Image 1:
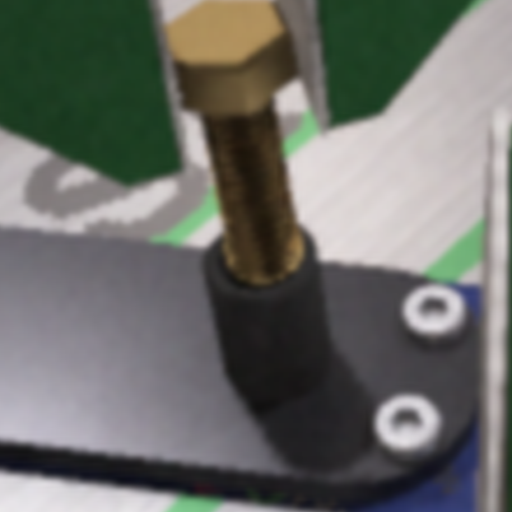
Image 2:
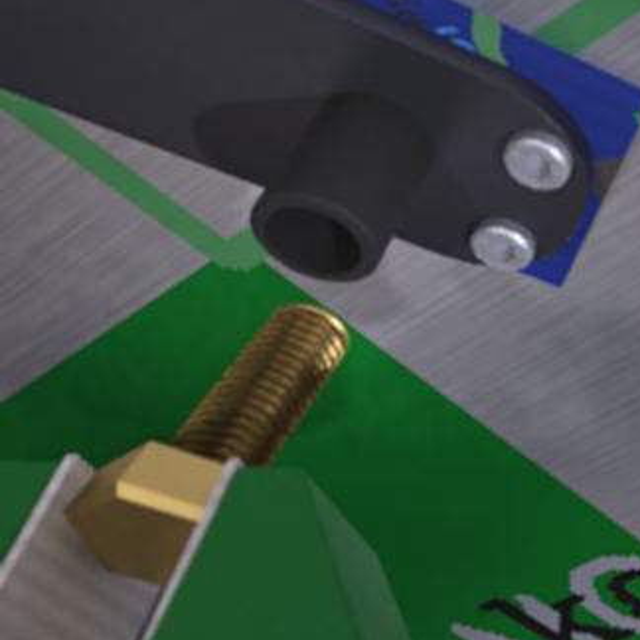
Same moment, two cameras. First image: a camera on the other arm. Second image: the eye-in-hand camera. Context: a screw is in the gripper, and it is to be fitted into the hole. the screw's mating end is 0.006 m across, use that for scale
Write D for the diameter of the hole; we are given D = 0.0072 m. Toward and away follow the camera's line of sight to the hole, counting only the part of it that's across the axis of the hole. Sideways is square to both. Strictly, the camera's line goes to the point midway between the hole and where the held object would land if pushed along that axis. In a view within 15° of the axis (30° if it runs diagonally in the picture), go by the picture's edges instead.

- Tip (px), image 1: (266, 258)
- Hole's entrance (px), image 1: (259, 255)
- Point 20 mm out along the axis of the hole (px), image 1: (229, 86)
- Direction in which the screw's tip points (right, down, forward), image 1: [0.07, 0.85, 0.52]
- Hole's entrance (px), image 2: (314, 242)
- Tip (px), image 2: (311, 331)
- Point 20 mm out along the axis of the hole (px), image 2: (195, 439)
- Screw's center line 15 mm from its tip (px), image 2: (213, 464)
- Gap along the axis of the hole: 5.2 mm
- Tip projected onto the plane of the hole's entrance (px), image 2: (336, 286)
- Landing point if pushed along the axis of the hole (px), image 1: (273, 299)
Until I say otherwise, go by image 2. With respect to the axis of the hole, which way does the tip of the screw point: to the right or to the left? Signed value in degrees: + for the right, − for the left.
5.0
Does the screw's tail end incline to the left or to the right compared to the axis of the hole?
Left
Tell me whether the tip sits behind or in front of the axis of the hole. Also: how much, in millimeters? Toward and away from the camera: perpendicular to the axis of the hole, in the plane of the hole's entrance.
3.9 mm behind
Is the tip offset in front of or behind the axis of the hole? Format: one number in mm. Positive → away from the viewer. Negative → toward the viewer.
3.9
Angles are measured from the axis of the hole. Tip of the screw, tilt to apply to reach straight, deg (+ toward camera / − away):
6.8°
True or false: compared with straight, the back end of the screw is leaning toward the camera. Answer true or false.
true
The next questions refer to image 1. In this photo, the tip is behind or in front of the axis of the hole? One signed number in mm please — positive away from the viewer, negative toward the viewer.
-4.8
